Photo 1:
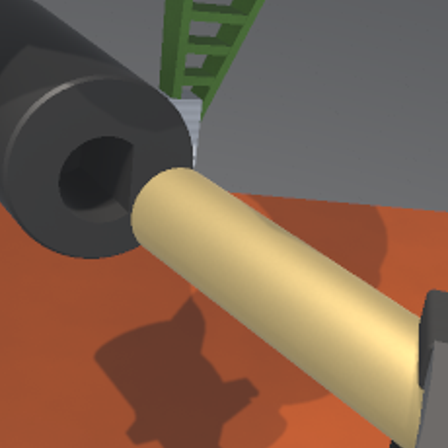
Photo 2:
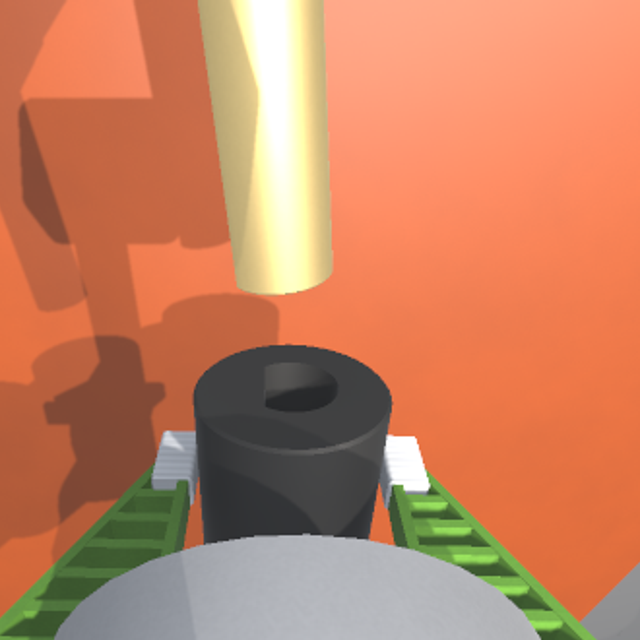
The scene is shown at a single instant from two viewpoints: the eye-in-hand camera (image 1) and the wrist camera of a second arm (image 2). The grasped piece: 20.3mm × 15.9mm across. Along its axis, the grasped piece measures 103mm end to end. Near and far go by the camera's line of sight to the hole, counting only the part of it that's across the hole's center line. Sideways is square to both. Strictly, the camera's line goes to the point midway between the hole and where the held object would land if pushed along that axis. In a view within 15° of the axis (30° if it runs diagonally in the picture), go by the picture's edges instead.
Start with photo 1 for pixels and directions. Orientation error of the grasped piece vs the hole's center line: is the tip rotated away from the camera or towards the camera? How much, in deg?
towards, 5°
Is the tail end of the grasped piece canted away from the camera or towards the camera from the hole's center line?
away
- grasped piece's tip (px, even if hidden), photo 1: (172,210)
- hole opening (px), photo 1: (104,180)
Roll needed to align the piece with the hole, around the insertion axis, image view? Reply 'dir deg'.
ccw 24
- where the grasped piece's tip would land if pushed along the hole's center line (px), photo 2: (278,395)
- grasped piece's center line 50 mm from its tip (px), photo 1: (315,312)
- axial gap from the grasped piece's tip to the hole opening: 28.4 mm
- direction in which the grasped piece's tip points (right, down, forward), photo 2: [0.10, 0.77, 0.63]
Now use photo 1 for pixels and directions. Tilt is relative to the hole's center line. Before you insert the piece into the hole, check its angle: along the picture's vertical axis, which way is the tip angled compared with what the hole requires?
Down
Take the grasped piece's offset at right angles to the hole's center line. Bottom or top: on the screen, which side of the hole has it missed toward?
top
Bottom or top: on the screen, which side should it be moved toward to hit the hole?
bottom
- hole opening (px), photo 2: (292,385)
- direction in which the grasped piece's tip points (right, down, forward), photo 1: [-0.70, -0.47, 0.54]
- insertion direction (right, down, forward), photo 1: [-0.61, -0.49, 0.62]
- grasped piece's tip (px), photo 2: (281,275)
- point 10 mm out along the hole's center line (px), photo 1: (122,196)
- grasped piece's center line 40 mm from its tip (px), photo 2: (260,29)
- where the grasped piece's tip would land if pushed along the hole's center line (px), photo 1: (119,163)
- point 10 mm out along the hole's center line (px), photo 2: (294,347)
